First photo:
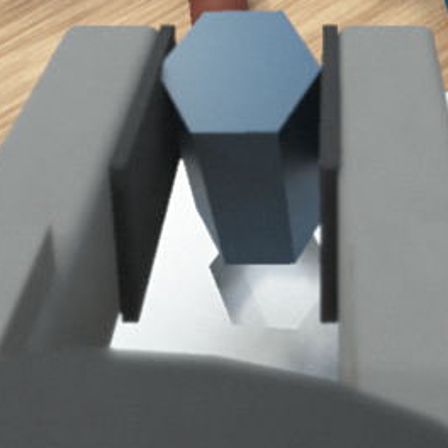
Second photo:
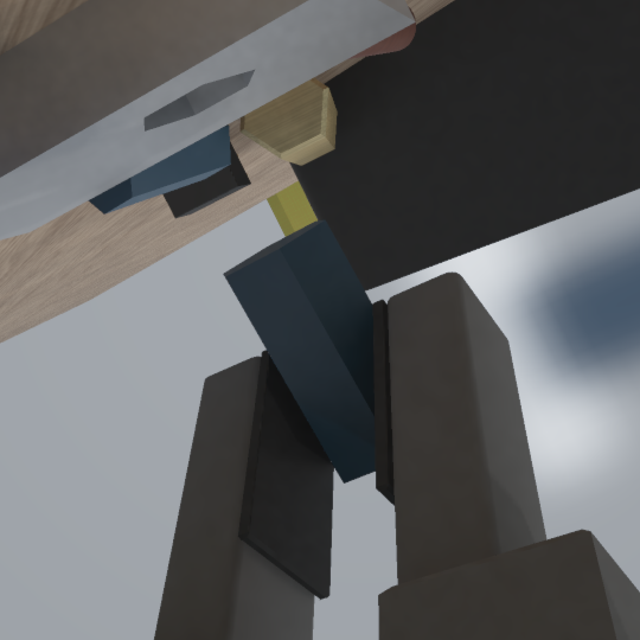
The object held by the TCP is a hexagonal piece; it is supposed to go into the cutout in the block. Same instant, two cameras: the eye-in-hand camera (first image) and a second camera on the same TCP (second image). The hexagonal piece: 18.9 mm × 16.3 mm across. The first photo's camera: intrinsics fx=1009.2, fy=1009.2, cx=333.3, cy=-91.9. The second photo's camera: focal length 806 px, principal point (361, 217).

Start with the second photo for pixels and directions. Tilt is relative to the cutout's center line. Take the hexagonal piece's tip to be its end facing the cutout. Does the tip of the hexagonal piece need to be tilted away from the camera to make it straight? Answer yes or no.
yes

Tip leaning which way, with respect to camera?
Toward the camera.

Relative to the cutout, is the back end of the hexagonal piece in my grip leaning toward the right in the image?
Yes
